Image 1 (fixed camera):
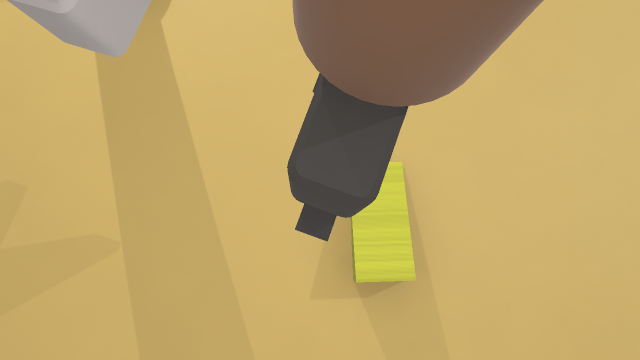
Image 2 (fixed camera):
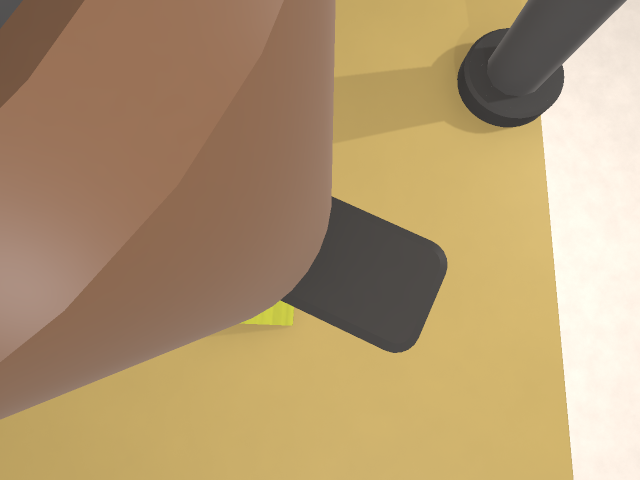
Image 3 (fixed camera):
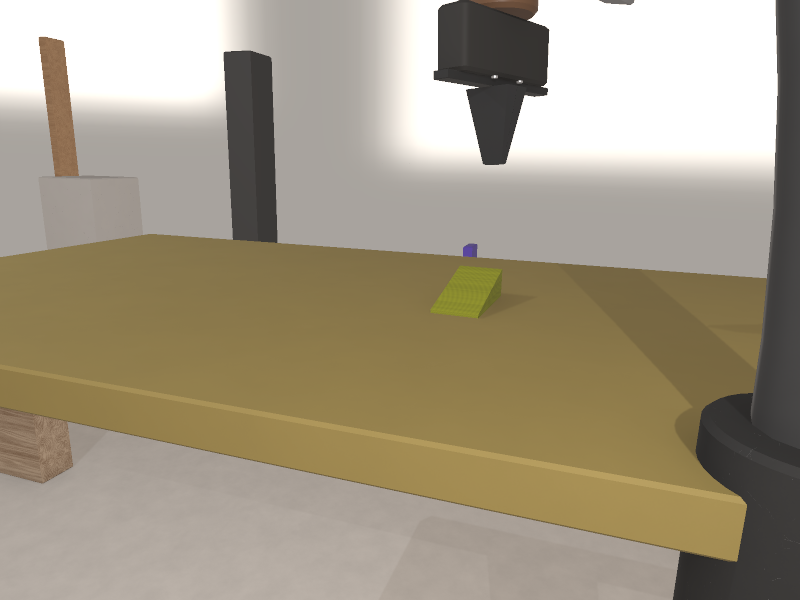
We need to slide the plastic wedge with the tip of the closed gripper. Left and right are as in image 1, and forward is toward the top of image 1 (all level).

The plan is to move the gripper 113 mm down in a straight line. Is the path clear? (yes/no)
yes
